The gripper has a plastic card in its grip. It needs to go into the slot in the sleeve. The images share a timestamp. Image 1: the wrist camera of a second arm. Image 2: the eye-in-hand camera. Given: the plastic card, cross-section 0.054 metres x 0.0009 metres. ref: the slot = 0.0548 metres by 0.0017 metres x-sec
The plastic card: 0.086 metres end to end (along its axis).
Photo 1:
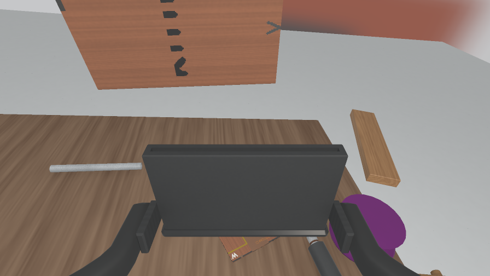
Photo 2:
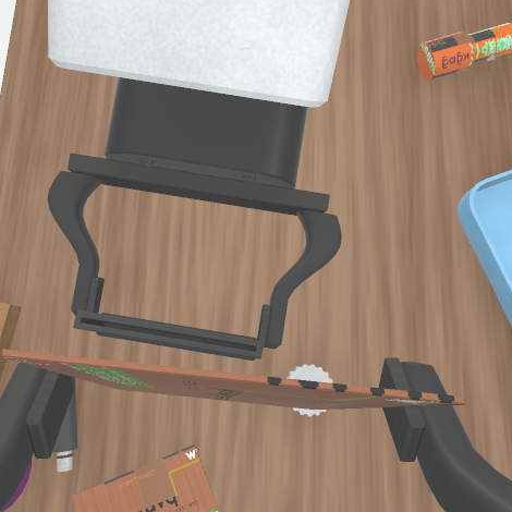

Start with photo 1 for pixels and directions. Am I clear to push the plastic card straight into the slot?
No. Swing the plastic card's back end 7 degrees away from the camera, pivoting on its tip. Turn it 3 degrees clockwise, as seen from its back end. Move the plastic card 15 mm right and 17 mm towards the camera. Then guide it straight in.

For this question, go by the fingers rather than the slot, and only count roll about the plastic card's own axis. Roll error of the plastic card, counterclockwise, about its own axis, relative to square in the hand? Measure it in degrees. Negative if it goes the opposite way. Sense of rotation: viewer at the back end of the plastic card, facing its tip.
-5
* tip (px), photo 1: (188, 86)
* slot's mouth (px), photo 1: (245, 149)
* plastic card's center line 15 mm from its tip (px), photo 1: (179, 37)
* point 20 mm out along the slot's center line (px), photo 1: (245, 86)
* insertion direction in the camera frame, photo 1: [0.00, 0.80, 0.60]
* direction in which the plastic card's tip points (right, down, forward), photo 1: [0.00, 0.72, 0.69]
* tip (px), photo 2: (216, 398)
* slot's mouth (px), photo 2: (168, 334)
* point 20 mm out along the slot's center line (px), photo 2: (161, 332)
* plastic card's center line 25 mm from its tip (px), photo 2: (219, 394)
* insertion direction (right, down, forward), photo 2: [-0.02, 0.21, 0.98]
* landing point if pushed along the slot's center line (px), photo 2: (216, 393)
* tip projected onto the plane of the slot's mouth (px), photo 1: (193, 121)
